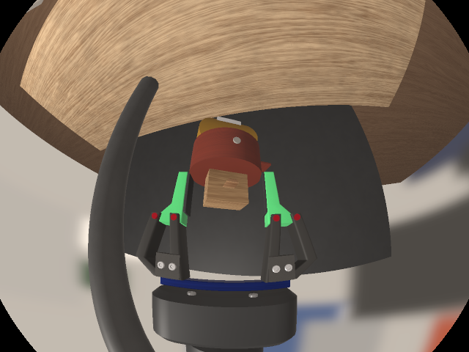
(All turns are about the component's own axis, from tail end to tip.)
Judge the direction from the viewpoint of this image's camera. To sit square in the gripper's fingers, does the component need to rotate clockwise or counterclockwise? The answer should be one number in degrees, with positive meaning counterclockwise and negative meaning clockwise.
18
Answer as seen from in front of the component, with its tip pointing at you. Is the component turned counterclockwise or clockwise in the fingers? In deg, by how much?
Counterclockwise, 18°
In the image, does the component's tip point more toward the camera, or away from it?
Away
